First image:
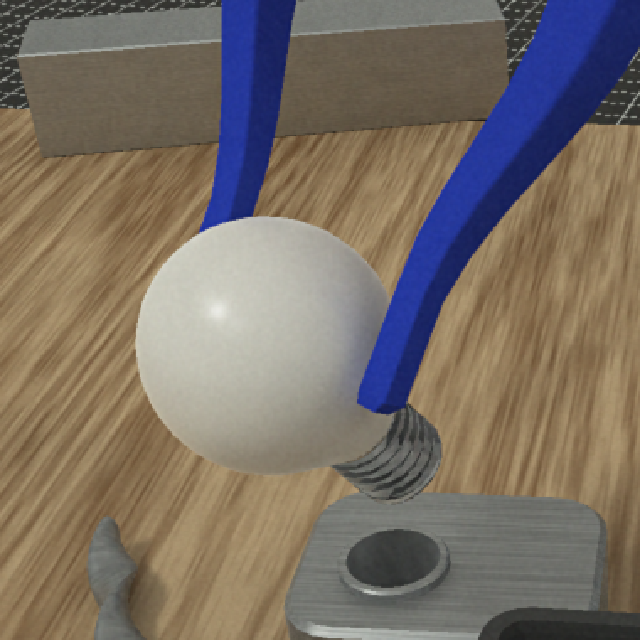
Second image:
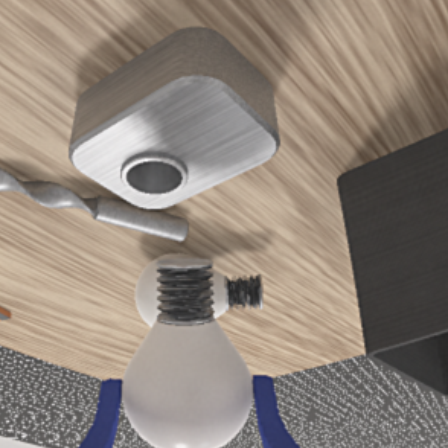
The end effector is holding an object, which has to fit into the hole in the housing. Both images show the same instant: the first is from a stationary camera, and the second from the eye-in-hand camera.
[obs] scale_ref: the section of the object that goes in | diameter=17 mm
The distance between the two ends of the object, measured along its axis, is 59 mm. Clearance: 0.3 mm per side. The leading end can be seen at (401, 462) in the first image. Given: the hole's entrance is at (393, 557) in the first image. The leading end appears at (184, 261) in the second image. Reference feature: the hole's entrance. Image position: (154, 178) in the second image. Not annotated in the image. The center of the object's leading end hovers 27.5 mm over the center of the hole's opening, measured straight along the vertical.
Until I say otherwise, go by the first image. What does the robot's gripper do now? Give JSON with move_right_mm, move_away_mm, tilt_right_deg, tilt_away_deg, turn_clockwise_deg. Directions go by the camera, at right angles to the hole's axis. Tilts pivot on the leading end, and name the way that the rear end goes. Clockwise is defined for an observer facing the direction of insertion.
{"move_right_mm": -3.5, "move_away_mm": 9.0, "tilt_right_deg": 27, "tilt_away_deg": 22, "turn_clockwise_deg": 0}

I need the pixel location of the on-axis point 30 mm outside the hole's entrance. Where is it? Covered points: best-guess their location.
(376, 424)

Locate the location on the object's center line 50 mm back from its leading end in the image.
(228, 309)

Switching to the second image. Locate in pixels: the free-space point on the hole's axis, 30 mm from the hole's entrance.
(151, 265)

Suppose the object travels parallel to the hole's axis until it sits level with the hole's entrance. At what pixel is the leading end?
(184, 182)

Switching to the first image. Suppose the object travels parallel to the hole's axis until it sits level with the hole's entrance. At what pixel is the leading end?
(415, 585)

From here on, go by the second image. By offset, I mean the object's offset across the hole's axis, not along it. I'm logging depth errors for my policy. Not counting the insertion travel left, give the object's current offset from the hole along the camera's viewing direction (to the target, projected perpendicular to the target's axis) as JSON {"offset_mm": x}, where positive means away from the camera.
{"offset_mm": 2.0}

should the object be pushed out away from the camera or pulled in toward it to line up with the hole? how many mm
pulled in toward the camera, 2.0 mm
